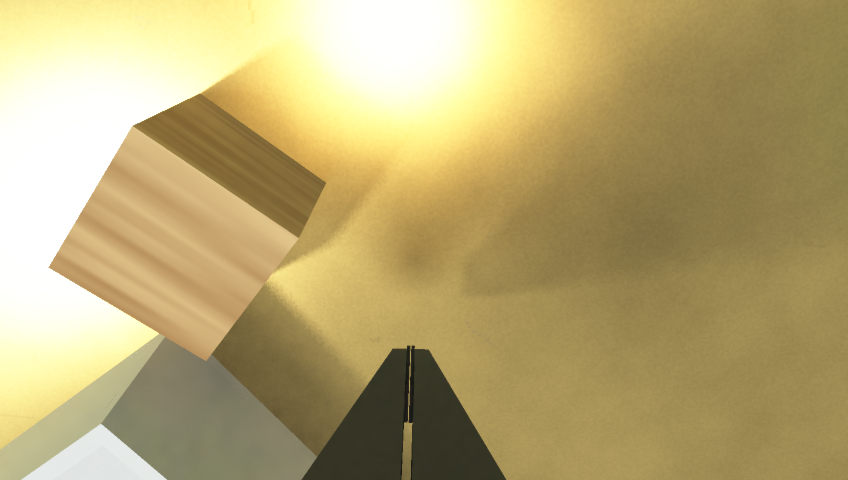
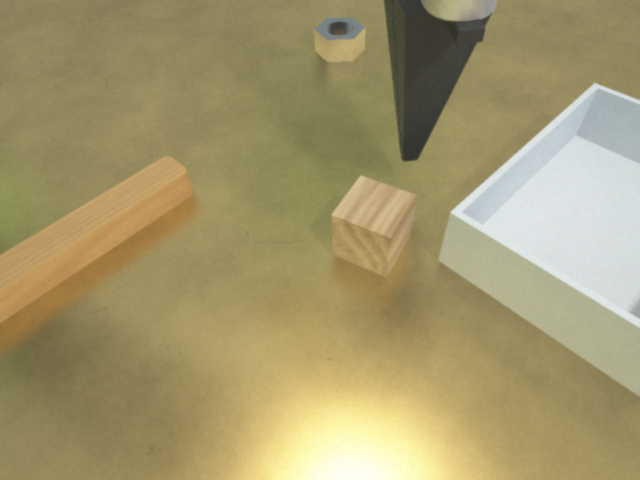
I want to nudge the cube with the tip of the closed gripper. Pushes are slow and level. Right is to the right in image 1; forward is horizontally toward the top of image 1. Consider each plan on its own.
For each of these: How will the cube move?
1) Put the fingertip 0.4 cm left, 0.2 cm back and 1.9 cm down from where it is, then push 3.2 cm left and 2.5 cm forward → It slides along with almost no turn.
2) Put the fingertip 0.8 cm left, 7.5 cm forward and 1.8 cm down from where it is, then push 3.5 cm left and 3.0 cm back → It slides, and turns counterclockwise by about 30° (seen from above).
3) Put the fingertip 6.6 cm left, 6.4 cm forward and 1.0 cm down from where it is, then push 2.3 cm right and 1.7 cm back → It slides, and turns clockwise by about 35° (seen from above).
